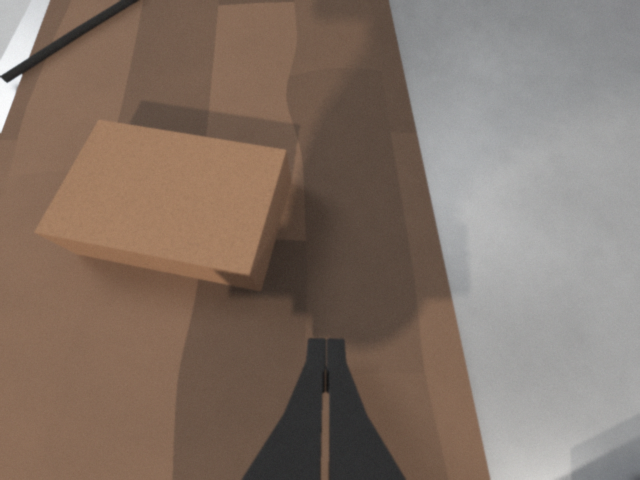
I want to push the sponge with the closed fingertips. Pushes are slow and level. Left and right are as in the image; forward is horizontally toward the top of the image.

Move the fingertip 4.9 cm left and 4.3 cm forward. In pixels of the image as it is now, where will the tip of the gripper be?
[225, 257]

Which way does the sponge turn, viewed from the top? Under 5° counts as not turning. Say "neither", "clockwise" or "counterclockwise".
neither
